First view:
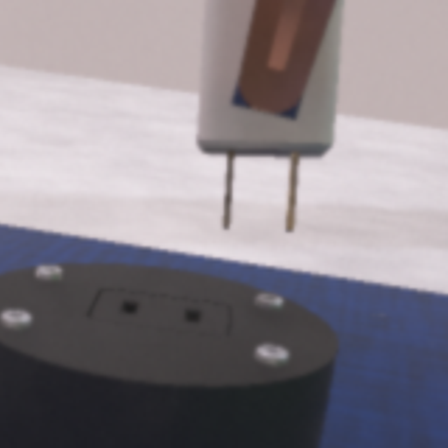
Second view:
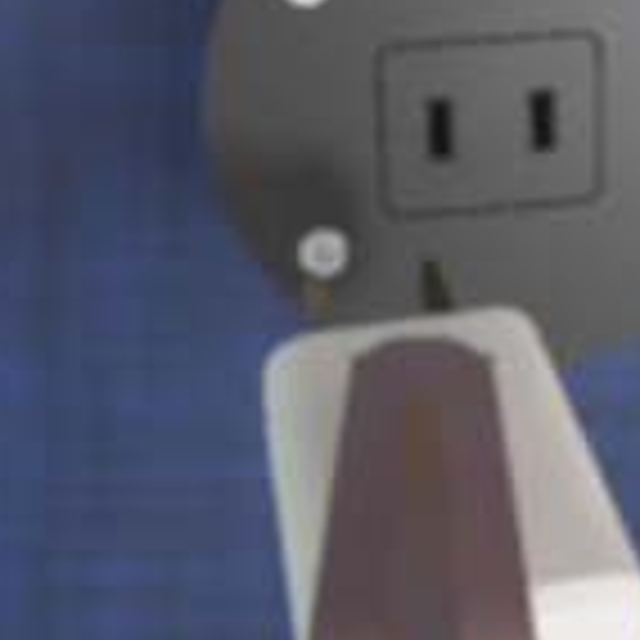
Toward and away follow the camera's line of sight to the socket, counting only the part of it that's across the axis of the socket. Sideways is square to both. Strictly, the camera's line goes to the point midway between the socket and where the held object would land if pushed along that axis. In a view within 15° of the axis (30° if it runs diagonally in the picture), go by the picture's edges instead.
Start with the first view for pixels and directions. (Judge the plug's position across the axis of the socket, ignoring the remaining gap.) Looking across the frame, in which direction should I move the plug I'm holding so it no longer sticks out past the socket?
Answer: To the left.

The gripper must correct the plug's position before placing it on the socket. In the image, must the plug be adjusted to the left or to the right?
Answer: To the left

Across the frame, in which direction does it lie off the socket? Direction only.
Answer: right

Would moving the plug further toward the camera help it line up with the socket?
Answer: Yes

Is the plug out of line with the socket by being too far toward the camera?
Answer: No

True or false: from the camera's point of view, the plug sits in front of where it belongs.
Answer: False

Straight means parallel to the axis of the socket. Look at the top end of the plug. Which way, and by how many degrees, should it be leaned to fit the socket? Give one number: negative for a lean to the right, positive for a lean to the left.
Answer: -4°

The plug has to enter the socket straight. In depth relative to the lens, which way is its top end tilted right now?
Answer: Away from the lens

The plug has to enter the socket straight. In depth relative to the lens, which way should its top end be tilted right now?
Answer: Toward the lens

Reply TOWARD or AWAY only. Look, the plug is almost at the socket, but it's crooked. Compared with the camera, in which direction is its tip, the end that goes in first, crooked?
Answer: TOWARD
